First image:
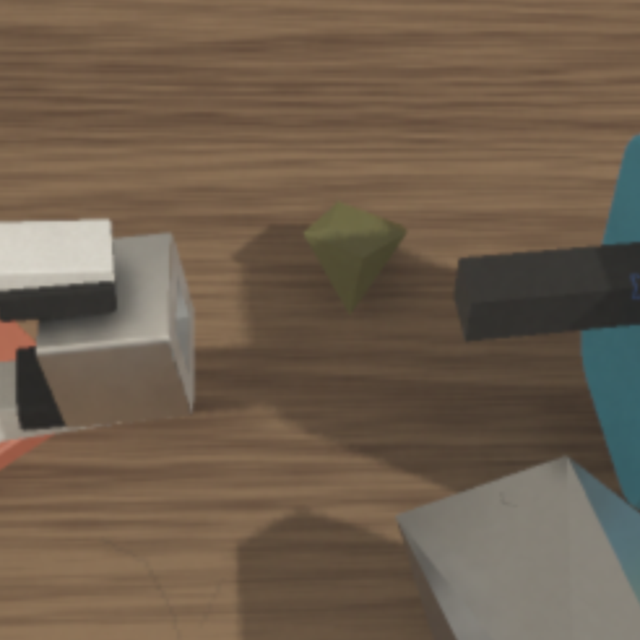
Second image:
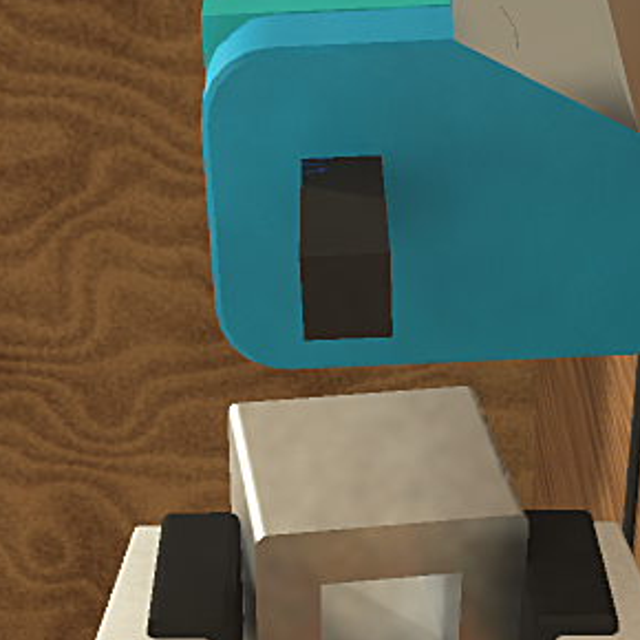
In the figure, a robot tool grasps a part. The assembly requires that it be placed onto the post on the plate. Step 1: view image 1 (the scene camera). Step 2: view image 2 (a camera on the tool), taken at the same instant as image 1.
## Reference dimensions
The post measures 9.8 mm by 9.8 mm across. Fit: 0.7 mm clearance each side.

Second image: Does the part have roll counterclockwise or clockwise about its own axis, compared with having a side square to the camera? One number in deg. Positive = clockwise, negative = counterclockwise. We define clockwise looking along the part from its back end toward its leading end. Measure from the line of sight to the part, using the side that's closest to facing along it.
13.4

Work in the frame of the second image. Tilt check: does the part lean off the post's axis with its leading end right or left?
Left

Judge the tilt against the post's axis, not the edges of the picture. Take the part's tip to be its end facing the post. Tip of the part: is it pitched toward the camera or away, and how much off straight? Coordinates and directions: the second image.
Toward, 5.8°

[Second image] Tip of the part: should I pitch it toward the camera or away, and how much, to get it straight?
Away, 5.8°

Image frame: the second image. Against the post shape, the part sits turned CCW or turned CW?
CW

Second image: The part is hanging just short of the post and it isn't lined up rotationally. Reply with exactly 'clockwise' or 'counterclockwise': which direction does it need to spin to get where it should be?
counterclockwise

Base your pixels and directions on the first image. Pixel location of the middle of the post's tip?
(462, 299)

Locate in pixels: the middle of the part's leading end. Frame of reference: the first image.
(182, 324)

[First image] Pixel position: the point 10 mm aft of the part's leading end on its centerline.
(119, 330)

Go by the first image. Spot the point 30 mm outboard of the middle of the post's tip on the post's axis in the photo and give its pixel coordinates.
(279, 316)

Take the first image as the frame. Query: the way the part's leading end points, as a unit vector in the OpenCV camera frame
[0.99, -0.10, 0.00]

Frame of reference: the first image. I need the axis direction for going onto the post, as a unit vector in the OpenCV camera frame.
[0.98, -0.08, 0.17]

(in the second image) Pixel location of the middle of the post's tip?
(346, 297)

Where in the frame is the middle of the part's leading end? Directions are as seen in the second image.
(351, 497)

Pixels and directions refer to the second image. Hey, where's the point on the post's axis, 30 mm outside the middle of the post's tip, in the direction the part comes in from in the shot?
(350, 419)

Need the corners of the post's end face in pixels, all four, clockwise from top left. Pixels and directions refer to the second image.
(299, 256), (390, 252), (392, 336), (303, 340)

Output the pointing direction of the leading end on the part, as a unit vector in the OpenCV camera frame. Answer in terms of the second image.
[-0.14, -0.58, 0.80]

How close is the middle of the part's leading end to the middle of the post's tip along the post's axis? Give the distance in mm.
45.3 mm

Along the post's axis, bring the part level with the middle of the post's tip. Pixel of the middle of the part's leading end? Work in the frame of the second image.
(345, 298)

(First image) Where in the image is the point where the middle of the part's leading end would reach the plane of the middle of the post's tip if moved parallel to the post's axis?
(461, 298)

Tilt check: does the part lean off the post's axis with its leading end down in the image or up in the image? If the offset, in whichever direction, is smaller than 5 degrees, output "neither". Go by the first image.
neither

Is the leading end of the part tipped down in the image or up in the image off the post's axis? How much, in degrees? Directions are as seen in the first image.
Up, 0.4 degrees
